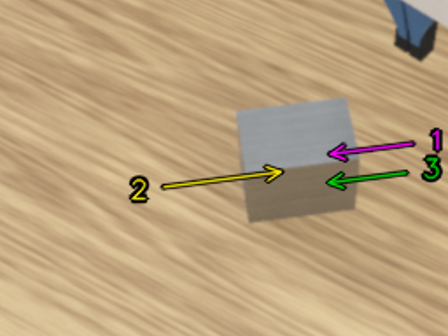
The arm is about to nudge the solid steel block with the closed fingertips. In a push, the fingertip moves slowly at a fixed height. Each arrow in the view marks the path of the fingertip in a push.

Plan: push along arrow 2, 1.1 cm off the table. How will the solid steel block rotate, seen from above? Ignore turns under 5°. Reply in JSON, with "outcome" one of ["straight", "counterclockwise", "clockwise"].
{"outcome": "straight"}
